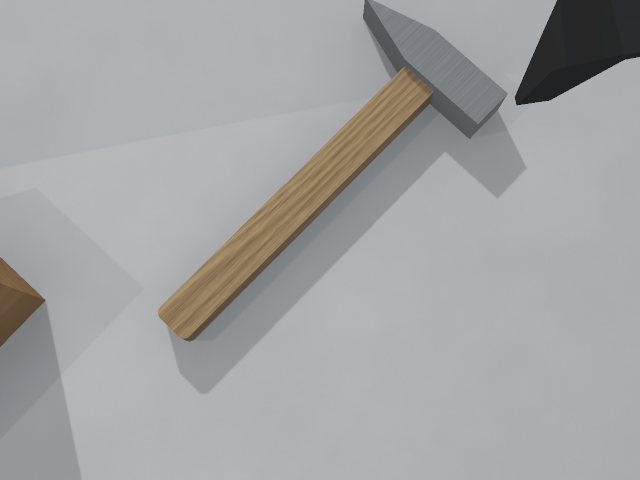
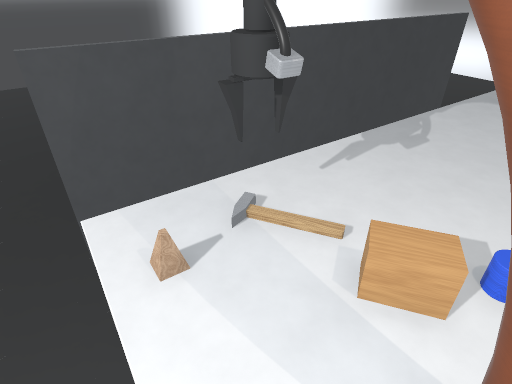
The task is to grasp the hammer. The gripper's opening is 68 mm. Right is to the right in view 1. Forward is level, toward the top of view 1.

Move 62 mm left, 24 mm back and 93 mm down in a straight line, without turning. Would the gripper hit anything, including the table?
No.
